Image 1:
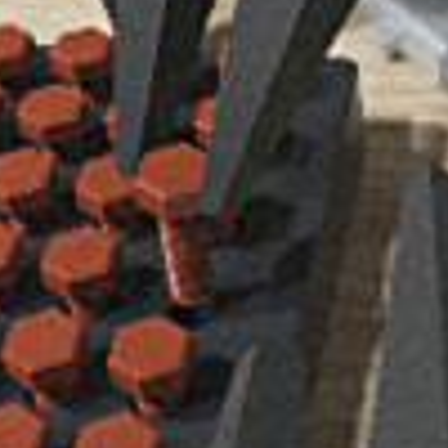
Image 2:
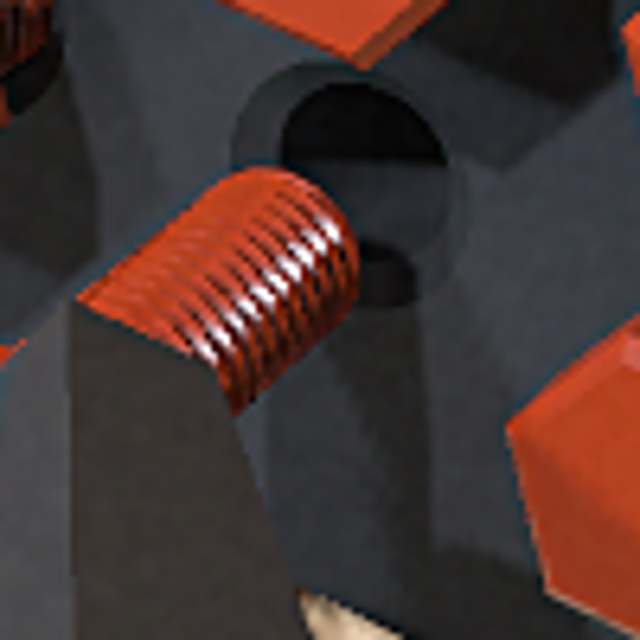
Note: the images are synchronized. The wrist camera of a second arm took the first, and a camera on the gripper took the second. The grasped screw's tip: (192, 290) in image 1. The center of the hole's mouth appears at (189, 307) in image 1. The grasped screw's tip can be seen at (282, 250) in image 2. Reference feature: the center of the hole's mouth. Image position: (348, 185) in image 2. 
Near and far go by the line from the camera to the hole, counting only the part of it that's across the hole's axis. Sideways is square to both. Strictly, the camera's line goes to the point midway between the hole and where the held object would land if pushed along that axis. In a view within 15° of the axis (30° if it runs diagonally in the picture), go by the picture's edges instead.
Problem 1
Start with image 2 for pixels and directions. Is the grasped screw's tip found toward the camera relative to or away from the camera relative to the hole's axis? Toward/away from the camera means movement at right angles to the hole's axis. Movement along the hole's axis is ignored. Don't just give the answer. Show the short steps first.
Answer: Image 2: tip at (282, 250), hole at (348, 185)
Image 1: tip at (192, 290), hole at (189, 307)
Let g be the gap along the axis, d the offset away from image 2's camera, and s the offset downward in image 2
s ≈ 0.4 mm
In image 2 it looks 3.9 mm out along the axis: 0.57 g + 0.82 d = 3.9
In image 1 it looks 2.7 mm out along the axis: 0.7 g - 0.56 d + 0.44 s = 2.7
Solving: g = 4.8 mm, d = 1.4 mm
Final answer: away
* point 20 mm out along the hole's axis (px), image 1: (173, 225)
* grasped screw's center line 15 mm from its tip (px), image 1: (183, 228)
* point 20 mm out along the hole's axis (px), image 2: (123, 368)
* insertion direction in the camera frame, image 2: [0.51, -0.29, 0.81]
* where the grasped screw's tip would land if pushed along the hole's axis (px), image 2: (332, 209)
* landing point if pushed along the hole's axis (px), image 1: (196, 309)
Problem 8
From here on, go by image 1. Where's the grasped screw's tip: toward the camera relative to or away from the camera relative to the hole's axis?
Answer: toward
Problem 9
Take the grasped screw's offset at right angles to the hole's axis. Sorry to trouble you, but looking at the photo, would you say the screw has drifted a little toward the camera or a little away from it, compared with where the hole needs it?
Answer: toward
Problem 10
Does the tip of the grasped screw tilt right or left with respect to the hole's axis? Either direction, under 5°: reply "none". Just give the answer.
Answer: none
